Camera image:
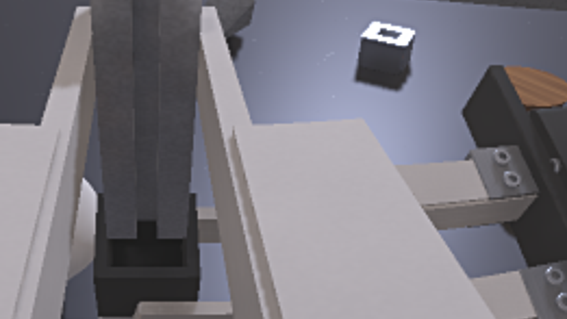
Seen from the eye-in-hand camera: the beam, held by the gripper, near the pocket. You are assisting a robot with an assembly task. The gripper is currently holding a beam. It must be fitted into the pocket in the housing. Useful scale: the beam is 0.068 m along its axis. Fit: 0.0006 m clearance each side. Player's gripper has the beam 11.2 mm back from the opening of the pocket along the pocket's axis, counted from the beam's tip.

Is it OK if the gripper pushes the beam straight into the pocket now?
Yes. It's lined up and straight, so guide it straight in.

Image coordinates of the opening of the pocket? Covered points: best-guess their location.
(146, 234)

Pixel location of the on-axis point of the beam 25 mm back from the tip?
(146, 132)

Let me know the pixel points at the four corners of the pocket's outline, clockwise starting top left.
(108, 202), (184, 202), (187, 266), (106, 266)

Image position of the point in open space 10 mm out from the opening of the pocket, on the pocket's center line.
(146, 210)

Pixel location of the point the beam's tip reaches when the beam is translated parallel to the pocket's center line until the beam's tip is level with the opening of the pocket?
(146, 234)

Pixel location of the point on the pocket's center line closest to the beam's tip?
(146, 206)
